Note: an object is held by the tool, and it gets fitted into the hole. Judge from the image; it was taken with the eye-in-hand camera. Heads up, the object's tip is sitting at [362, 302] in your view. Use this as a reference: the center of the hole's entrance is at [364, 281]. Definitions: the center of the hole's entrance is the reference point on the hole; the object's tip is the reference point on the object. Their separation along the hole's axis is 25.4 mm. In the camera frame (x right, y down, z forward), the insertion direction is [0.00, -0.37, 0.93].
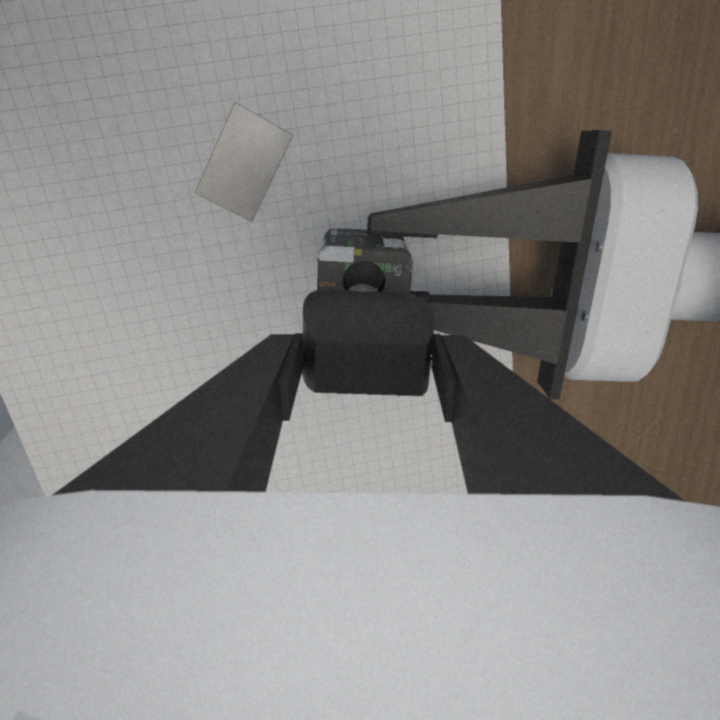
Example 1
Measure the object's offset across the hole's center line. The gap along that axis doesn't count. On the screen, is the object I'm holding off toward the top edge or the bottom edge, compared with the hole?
bottom

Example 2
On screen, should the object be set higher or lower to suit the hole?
higher

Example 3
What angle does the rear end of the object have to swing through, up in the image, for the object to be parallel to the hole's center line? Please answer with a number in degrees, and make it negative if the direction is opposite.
-2

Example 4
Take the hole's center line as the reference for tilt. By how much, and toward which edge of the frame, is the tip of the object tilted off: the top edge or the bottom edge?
2° toward the bottom edge
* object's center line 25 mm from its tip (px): [364, 319]
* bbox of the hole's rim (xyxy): [343, 260, 385, 302]
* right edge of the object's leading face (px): [377, 302]
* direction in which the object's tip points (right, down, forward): [-0.03, -0.34, 0.94]
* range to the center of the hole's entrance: 25.6 cm
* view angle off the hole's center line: 14 degrees
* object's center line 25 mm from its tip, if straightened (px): [362, 321]
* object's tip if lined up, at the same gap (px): [364, 296]
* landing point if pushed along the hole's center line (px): [361, 286]
